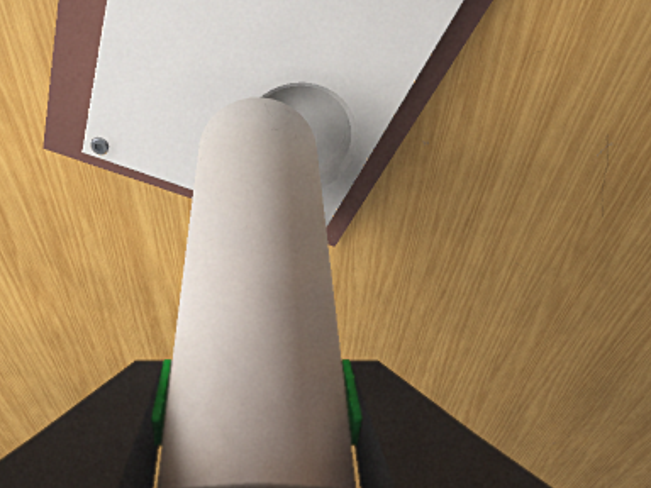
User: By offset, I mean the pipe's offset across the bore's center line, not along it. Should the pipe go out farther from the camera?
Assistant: Yes
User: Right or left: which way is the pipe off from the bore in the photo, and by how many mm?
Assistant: Left, 14 mm
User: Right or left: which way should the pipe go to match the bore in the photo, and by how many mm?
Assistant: Right, 14 mm
